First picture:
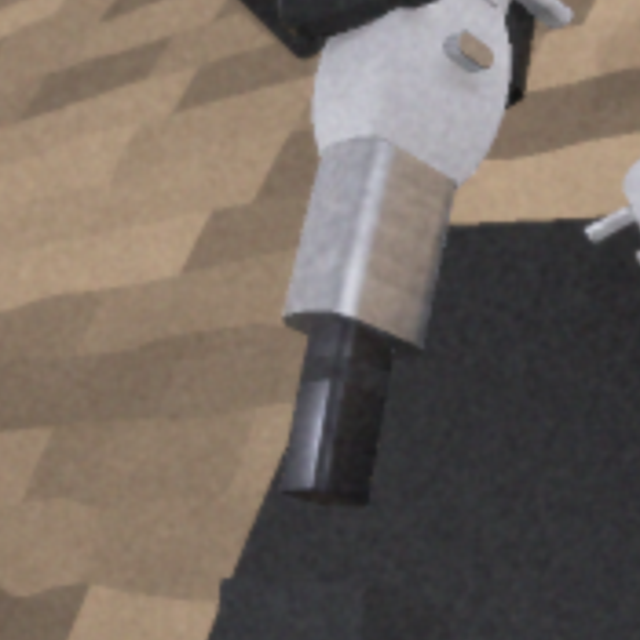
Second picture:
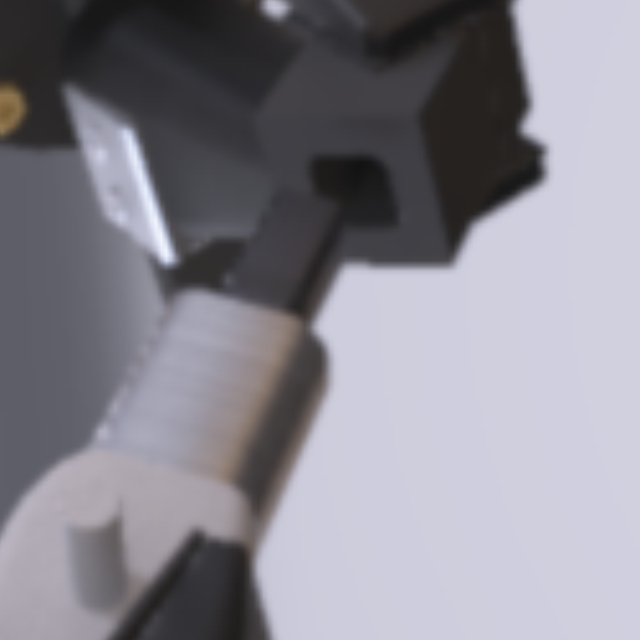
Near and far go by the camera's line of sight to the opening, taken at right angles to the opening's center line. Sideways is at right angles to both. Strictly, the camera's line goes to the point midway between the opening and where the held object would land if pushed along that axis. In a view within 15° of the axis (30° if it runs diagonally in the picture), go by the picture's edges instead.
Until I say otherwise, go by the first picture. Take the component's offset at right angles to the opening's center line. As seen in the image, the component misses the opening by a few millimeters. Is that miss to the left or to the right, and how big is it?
To the left, 2.0 mm

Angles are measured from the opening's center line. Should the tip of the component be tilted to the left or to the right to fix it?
The tip should be tilted to the right.

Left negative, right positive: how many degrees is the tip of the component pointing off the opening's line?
-2°
